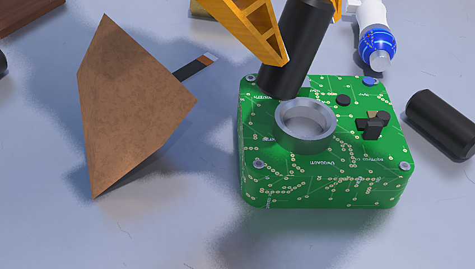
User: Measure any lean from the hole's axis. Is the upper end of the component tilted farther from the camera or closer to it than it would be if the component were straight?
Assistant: farther

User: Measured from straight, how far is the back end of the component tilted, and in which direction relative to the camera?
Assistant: 20°, away from the camera

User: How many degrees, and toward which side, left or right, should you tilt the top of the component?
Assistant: 12 degrees, left

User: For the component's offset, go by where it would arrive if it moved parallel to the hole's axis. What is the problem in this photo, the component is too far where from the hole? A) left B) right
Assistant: A

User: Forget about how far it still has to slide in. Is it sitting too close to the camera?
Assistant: Yes
